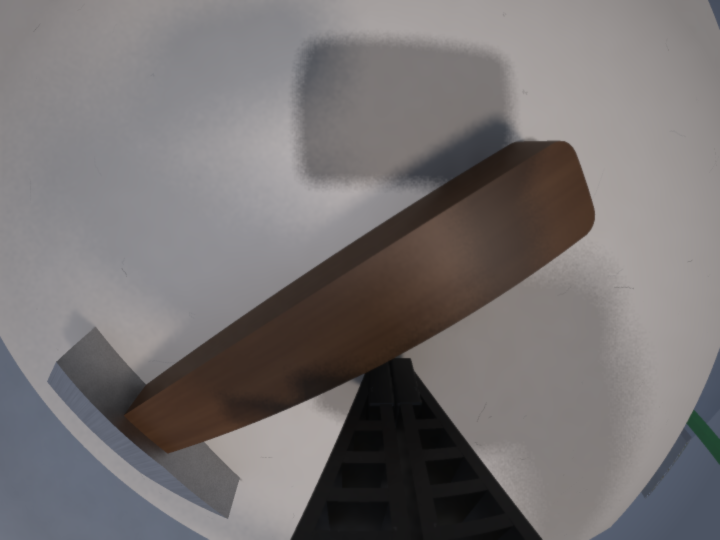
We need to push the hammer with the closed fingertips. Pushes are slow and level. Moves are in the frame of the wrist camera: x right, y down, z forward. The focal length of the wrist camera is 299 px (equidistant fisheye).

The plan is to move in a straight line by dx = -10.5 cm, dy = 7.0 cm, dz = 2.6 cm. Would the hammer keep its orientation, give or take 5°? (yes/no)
no
